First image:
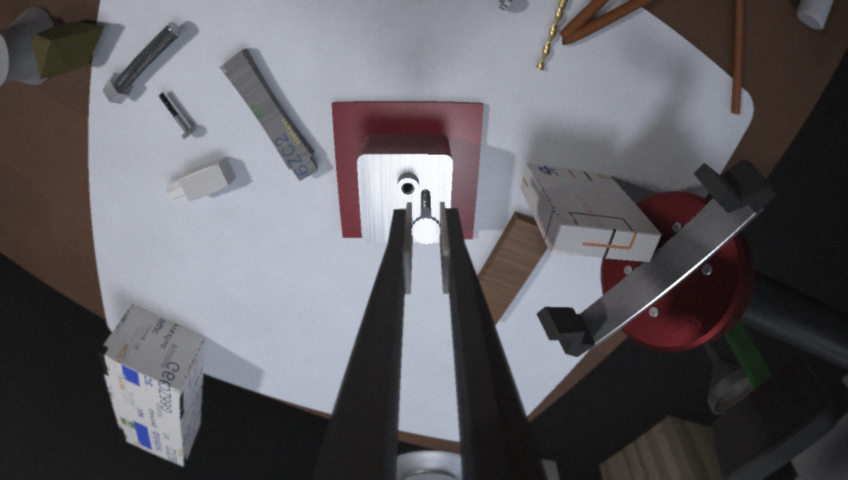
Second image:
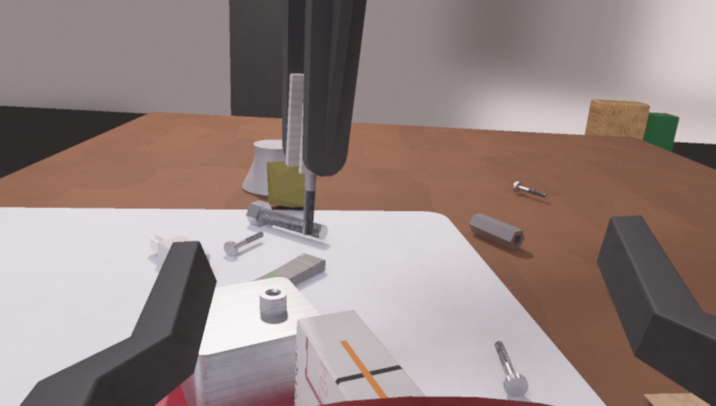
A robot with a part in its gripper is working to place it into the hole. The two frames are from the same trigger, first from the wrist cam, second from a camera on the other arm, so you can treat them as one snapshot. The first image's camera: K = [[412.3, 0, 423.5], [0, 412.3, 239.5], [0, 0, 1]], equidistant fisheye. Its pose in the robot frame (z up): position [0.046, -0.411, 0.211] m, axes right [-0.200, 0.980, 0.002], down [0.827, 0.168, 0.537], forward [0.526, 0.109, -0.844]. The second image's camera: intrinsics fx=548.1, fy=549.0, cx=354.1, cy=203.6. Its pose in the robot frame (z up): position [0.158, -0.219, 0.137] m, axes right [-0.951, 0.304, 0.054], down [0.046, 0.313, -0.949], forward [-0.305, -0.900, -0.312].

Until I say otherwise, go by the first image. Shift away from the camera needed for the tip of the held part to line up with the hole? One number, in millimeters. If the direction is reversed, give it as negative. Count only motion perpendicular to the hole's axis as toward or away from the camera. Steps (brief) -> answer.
The first image: tip at [425, 193], hole at [407, 188]
The second image: tip at [307, 233], hole at [273, 292]
Let g be the gap along the axis, d the offset away from the first image's camera, and s the offset to the right in the first image
s ≈ 7.5 mm
In the first image it looks 1.3 mm out along the axis: 0.43 g + 0.9 d - 0.04 s = 1.3
In the second image it looks 20.3 mm out along the axis: 0.89 g - 0.15 d - 0.44 s = 20.3
Solving: g = 24.8 mm, d = -10.1 mm
Answer: 10.1
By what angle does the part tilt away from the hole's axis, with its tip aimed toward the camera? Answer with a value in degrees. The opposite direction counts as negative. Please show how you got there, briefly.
Tip at [425, 193]
30 mm back along its center line: [426, 230]
If it were straight, that would be at [426, 233]
The difference has a component of 2.9 px toward the camera
At about 2.61 px/mm, that's 2.9 / 2.61 = 1.1 mm
Its back end leans asin(1.1 / 30) = 2° that way, so its tip points away from the camera
Answer: -2
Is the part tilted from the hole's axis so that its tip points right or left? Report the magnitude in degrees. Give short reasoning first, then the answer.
Tip at [425, 193]
30 mm back along its center line: [426, 230]
If it were straight, that would be at [426, 233]
The difference has a component of 0.1 px left
At about 3.06 px/mm, that's 0.1 / 3.06 = 0.0 mm
Its back end leans asin(0.0 / 30) = 0° that way
Answer: 0°
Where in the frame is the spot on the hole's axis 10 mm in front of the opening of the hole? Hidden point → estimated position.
[407, 198]
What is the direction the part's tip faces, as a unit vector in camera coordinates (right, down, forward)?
[0.00, -0.51, 0.86]
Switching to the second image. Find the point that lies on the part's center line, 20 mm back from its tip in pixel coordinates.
[311, 179]
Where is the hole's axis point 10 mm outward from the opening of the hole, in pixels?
[273, 267]
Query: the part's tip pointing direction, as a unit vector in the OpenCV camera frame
[-0.09, 0.95, 0.29]
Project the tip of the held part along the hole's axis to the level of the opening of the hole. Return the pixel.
[305, 296]
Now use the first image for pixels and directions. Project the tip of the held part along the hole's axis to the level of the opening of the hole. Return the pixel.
[425, 168]
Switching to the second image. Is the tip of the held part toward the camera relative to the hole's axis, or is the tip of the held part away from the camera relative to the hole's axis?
Toward
